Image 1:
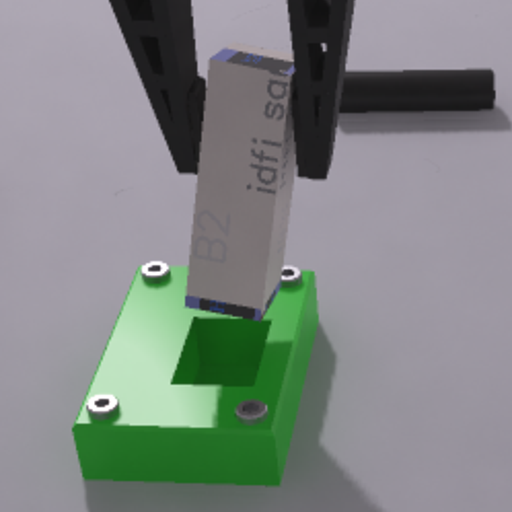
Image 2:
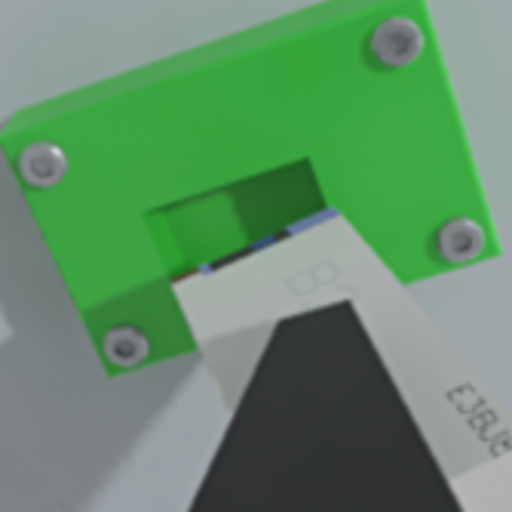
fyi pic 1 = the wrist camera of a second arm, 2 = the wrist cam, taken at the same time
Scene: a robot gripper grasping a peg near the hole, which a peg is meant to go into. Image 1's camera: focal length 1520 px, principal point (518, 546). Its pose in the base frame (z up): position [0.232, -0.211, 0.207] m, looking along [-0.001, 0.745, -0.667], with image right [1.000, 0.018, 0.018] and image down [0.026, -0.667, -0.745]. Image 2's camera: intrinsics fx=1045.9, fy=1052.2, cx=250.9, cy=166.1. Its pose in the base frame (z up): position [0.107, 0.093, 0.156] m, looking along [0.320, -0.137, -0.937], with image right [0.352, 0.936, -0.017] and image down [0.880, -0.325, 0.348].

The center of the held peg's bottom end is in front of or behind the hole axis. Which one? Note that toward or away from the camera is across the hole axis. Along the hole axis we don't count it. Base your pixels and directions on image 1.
Behind
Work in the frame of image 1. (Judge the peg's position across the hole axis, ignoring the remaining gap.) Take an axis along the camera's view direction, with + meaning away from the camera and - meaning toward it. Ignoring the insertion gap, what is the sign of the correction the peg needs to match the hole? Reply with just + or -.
-
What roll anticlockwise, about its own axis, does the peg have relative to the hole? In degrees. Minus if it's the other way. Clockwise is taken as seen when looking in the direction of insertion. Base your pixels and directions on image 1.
-1.4
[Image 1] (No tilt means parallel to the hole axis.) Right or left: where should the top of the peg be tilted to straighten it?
left
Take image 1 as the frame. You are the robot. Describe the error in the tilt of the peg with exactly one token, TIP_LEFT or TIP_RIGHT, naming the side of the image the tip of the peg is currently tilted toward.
TIP_LEFT
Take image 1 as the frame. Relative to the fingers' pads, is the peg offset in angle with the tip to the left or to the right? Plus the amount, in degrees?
9.0° left
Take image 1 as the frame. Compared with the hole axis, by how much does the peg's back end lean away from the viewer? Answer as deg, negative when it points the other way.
13.4
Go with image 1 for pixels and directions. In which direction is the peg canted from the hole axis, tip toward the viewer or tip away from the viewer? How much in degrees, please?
13.4° toward
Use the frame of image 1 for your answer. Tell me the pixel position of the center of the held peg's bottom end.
(233, 297)
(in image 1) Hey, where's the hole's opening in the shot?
(222, 351)
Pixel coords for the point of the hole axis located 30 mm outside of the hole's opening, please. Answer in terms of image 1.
(206, 231)
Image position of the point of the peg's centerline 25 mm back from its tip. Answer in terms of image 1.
(246, 184)
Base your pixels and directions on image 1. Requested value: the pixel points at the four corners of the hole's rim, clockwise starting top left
(193, 316), (272, 319), (253, 387), (170, 384)
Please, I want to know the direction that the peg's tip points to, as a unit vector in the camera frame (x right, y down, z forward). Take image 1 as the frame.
[-0.19, 0.88, 0.43]
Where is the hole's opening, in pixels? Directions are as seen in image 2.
(245, 238)
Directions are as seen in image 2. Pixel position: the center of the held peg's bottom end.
(269, 289)
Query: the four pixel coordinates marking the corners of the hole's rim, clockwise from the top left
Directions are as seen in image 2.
(140, 212), (309, 156), (347, 263), (184, 315)
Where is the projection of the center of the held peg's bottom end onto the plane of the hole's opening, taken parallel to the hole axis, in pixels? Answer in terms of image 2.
(269, 252)
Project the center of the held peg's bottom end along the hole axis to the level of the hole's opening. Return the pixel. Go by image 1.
(239, 344)
